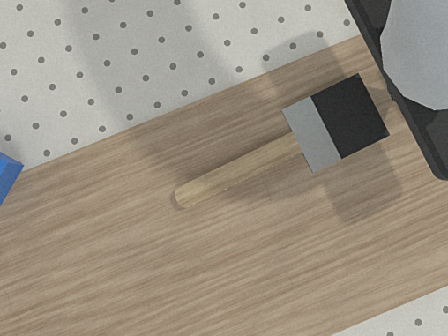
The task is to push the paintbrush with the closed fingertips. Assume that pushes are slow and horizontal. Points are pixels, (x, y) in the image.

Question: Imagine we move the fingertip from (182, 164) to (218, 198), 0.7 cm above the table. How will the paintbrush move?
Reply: It slides, and turns counterclockwise by about 15° (seen from above).
